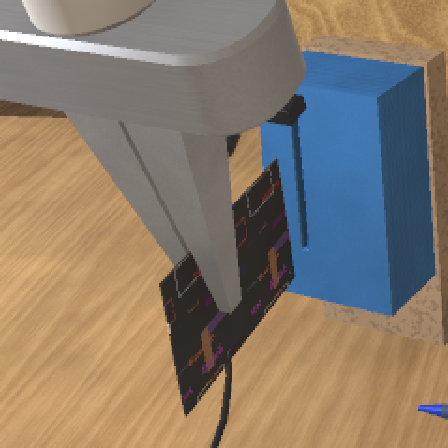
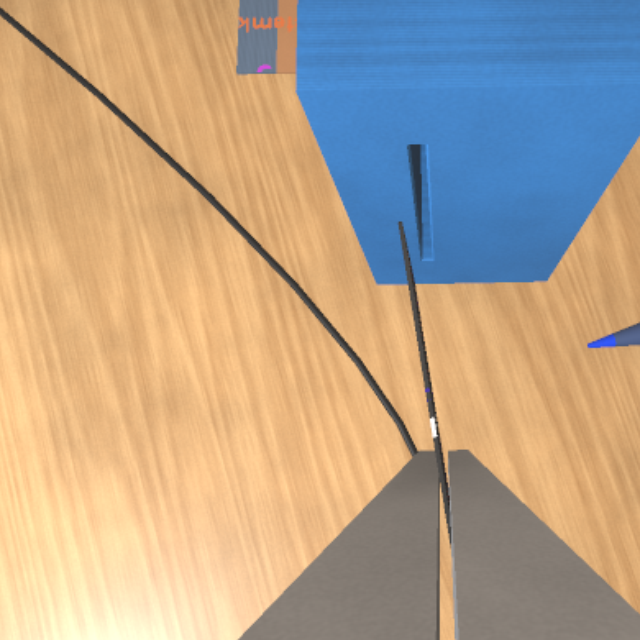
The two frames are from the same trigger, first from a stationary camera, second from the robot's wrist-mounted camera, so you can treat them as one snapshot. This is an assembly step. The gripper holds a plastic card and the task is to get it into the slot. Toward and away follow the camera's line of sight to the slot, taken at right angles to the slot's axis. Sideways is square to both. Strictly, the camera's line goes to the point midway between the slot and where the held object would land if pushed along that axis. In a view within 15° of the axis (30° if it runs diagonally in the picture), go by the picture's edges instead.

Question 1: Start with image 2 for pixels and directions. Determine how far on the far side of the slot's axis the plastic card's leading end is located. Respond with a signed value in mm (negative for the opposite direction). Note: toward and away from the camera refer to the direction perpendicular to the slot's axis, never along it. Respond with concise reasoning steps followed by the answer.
Image 2: tip at [408, 258], slot at [423, 216]
Image 1: tip at [285, 218], slot at [300, 185]
Let g be the gap along the axis, d the offset away from image 2's camera, and s the offset to the right in image 2
s ≈ -4.0 mm
In image 2 it looks 10.1 mm out along the axis: 0.9 g + 0.43 d + 0.01 s = 10.1
In image 1 it looks 7.4 mm across the axis (down is positive): 0.76 d + 0.65 s = 7.4
Solving: g = 5.0 mm, d = 13.2 mm
Final answer: +13.2
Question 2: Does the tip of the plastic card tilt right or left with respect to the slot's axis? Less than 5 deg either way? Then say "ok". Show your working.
Tip at [408, 258]
50 mm back along its center line: [439, 451]
If it were straight, that would be at [410, 455]
The difference has a component of 29.2 px right
At about 4.03 px/mm, that's 29.2 / 4.03 = 7.2 mm
Its rear end leans asin(7.2 / 50) = 8° that way, so its tip points left
Final answer: Left
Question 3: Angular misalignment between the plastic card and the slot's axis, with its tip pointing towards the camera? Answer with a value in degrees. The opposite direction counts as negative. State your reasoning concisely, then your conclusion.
If it were straight, the plastic card would be seen about 69° from end-on
It's seen about 74° from end-on
Its rear end leans 74 - 69 = 5° farther from the camera, so its tip points closer to the camera
Final answer: +5
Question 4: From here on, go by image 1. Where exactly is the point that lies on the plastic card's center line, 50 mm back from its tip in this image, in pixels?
[224, 290]
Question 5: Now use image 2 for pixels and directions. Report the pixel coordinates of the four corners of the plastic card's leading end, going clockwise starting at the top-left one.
[398, 223], [402, 223], [414, 281], [411, 281]
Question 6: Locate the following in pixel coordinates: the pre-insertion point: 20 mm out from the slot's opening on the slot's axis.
[425, 300]
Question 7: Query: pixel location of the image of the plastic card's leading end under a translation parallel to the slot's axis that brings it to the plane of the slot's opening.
[407, 239]
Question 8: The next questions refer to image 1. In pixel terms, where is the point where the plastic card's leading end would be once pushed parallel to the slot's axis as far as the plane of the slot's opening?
[293, 213]
